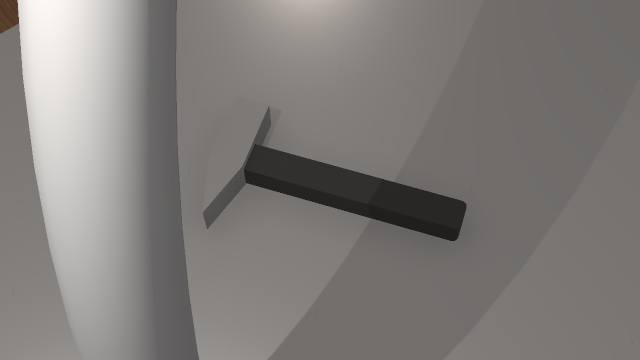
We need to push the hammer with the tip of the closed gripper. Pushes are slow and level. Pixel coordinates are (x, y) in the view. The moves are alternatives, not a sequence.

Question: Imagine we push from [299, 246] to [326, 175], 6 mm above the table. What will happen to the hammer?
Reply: It slides, and turns counterclockwise by about 20° (seen from above).

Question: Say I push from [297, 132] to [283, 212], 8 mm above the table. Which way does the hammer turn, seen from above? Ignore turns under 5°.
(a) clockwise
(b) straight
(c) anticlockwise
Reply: a

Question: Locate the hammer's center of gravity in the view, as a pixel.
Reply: [246, 156]

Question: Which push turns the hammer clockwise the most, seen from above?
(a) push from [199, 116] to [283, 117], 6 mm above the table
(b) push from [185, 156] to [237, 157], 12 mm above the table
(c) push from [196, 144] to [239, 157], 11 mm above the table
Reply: (a)

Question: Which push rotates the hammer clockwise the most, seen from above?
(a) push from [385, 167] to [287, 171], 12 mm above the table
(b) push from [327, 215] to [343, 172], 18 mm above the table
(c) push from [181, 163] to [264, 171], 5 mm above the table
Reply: (a)
